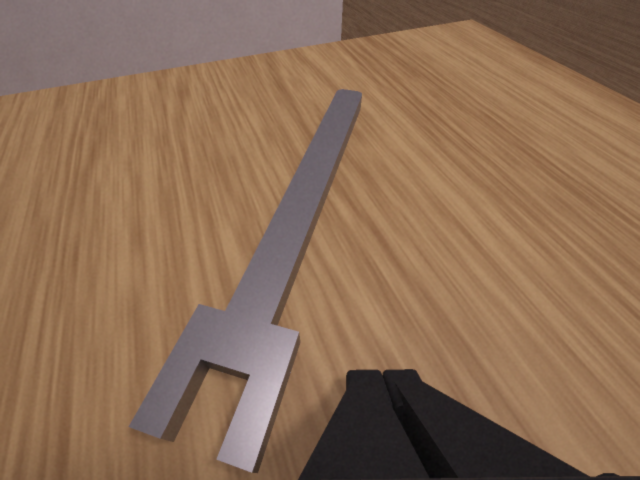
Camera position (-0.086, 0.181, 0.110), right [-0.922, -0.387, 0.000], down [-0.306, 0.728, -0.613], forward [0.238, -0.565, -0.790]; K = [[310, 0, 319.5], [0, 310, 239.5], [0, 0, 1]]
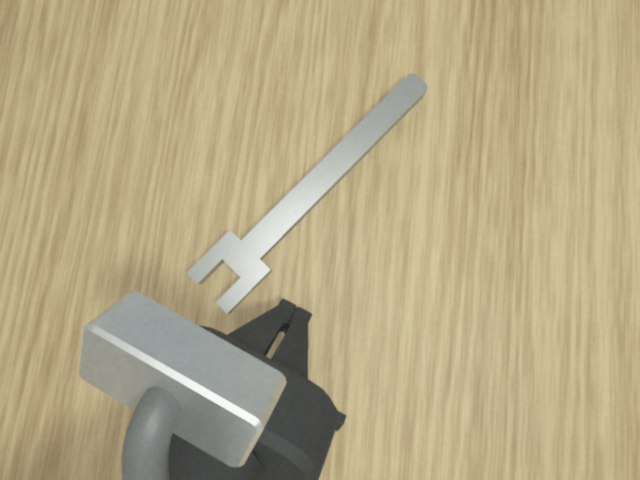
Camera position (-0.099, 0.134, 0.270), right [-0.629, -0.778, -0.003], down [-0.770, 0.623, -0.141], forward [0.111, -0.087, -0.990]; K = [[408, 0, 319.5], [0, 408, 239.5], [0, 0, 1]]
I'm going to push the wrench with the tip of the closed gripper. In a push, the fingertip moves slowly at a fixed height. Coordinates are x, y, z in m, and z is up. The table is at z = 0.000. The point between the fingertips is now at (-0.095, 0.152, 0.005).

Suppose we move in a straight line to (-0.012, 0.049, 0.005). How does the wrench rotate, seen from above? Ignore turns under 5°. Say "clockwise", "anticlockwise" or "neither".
anticlockwise

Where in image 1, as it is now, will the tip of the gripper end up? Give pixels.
(289, 143)

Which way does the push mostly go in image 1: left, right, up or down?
up

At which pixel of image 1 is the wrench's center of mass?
(297, 216)

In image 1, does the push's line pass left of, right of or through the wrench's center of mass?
Right of it

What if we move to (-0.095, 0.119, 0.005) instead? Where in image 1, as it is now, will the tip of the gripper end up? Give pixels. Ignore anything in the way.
(405, 297)

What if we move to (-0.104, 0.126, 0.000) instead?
(423, 328)

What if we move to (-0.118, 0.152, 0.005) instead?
(455, 417)
